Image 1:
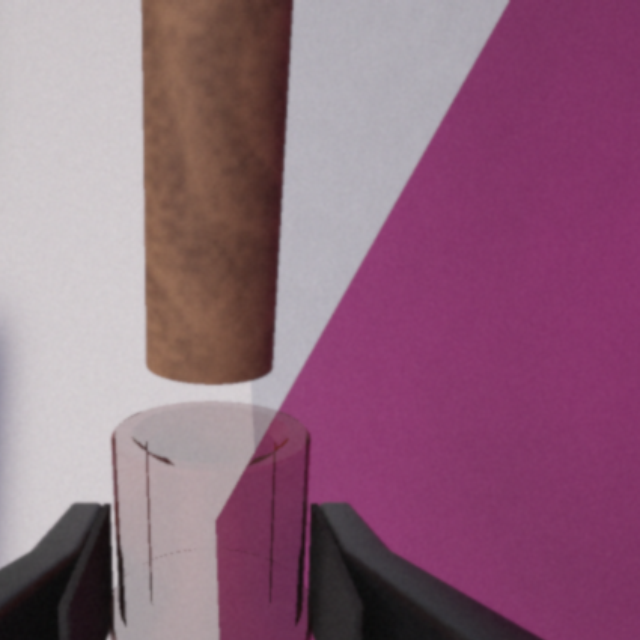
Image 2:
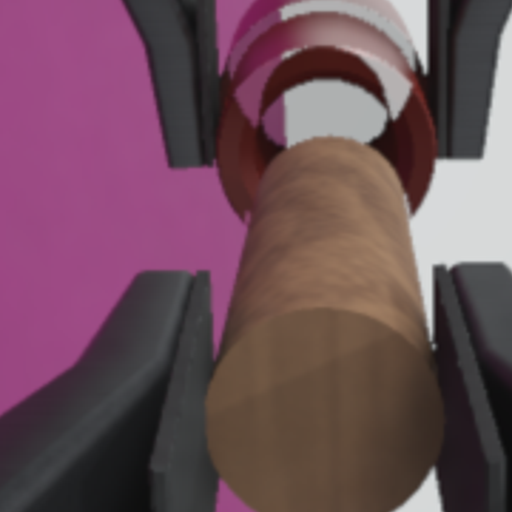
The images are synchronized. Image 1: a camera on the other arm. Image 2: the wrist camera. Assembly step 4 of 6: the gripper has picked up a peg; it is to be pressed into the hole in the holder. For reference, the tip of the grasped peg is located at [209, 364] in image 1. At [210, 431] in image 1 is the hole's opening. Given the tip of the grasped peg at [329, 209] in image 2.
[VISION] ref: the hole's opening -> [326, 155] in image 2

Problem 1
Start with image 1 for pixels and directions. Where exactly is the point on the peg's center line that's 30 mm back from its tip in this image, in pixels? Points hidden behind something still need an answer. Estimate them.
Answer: [214, 117]
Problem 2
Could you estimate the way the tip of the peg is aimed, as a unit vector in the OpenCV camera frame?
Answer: [-0.02, 0.93, 0.36]
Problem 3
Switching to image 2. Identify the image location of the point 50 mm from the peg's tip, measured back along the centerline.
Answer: [324, 386]
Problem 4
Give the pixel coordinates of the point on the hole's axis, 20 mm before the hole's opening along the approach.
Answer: [328, 206]
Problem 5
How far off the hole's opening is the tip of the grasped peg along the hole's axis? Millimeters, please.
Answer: 7.9 mm
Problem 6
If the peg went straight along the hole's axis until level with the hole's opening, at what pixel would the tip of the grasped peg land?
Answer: [328, 189]
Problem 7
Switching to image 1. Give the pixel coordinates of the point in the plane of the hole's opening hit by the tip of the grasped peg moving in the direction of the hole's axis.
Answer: [209, 420]
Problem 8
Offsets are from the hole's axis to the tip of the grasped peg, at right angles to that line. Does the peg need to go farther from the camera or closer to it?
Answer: Closer to the camera, by 4.1 mm.
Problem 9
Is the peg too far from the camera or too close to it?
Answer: Too far from the camera, by 4.1 mm.
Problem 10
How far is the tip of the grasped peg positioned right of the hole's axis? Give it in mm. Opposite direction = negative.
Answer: -0.2
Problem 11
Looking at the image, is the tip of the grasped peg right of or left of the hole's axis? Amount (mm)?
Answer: Left, 0.2 mm
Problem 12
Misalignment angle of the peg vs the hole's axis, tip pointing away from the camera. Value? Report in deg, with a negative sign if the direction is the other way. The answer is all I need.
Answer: 2
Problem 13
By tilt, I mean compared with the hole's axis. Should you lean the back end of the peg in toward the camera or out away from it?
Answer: away
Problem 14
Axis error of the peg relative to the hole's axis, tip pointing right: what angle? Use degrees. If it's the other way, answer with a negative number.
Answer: -1
